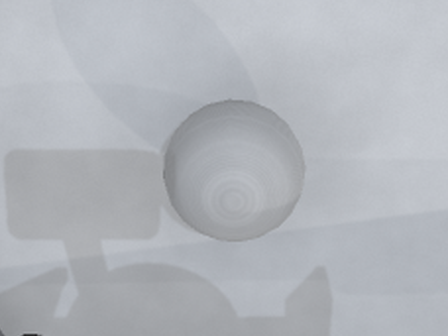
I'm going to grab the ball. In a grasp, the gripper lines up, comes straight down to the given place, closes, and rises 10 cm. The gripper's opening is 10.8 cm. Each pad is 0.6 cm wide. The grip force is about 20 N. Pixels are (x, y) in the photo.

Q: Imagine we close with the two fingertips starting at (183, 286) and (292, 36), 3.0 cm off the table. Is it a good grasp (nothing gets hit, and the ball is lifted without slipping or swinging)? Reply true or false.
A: true
